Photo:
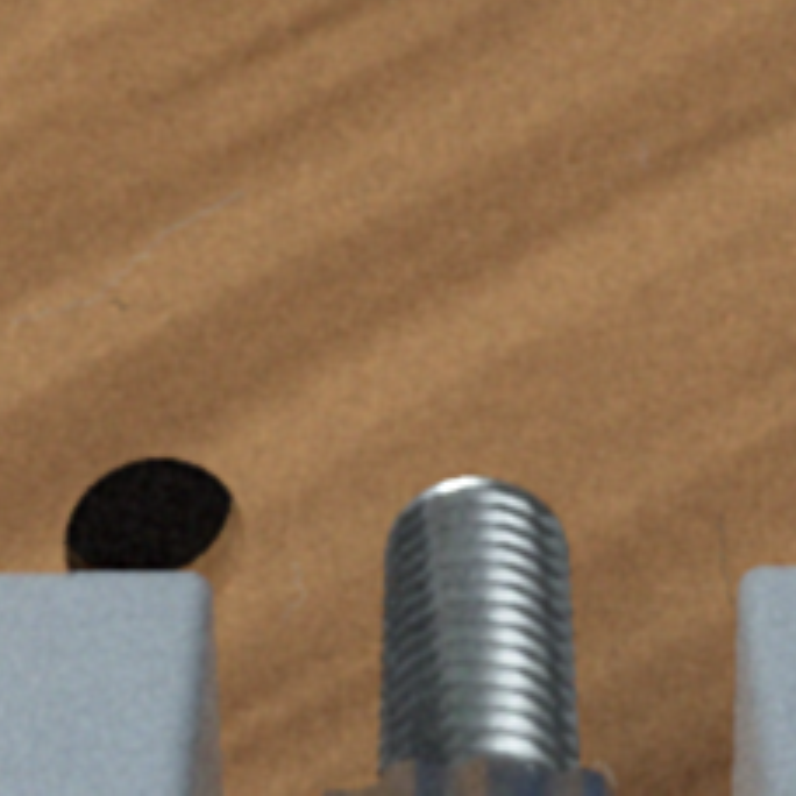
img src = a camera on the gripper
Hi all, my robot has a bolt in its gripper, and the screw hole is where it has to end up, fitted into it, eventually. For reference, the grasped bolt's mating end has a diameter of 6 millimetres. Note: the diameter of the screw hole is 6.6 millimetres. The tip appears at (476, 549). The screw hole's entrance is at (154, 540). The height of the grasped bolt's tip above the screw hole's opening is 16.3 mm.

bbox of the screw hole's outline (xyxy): [63, 457, 244, 622]
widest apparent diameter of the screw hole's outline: 183 px
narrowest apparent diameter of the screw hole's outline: 163 px
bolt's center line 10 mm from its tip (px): (479, 760)
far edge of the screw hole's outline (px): (180, 617)
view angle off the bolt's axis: 37 degrees
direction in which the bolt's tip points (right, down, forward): [0.00, -0.41, 0.91]
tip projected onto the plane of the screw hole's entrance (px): (387, 344)

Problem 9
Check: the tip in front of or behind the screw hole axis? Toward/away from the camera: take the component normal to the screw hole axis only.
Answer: in front

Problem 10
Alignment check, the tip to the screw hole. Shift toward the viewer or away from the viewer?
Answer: away

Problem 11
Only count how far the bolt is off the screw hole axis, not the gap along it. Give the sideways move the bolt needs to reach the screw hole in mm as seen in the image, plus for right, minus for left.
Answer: -10.2 mm

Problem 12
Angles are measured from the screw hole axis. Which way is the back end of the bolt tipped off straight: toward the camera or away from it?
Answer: The back end is tipped away from the camera.

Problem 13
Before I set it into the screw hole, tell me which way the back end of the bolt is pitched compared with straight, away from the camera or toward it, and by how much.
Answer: Away from the camera by 7°

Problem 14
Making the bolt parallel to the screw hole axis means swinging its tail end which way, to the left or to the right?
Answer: right

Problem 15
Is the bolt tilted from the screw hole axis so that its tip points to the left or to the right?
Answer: right
